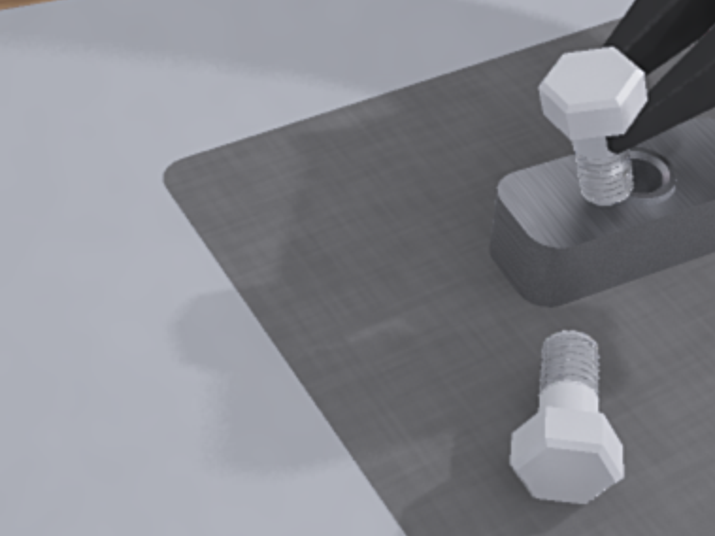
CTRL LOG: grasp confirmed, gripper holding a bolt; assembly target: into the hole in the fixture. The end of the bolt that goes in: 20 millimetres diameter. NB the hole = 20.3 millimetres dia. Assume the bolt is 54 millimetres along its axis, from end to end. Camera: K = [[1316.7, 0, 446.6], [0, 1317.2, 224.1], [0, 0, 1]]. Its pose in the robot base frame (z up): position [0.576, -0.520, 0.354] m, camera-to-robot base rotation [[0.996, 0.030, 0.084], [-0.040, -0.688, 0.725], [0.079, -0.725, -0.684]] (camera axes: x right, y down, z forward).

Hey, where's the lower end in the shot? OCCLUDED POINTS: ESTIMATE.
(607, 187)

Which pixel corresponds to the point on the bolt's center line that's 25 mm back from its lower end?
(599, 137)

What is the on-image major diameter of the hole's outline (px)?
54

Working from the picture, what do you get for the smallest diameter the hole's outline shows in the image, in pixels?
34

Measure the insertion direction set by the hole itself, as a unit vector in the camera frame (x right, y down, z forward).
[-0.08, 0.73, 0.68]

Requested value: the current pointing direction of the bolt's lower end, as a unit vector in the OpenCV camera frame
[0.19, 0.69, 0.70]

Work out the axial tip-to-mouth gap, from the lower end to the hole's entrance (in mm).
2.6

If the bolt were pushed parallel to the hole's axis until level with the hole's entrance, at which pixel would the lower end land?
(606, 192)

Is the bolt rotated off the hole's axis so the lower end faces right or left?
right

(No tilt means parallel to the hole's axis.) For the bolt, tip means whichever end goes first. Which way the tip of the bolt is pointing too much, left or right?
It points too much to the right.

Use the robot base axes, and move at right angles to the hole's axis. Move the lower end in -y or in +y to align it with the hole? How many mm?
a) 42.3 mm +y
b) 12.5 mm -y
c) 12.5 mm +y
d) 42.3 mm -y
c

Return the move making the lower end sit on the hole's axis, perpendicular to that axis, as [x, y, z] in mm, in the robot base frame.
[13.8, 12.5, 0.0]

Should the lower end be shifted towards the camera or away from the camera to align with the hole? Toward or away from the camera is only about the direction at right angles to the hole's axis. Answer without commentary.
away

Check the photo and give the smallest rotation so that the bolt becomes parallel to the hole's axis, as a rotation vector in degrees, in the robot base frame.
[-2, 16, 0]

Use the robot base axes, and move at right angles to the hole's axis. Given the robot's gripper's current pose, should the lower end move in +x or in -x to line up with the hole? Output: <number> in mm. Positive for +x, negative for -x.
13.8

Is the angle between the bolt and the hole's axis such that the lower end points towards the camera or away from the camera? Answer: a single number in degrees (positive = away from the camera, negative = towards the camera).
6
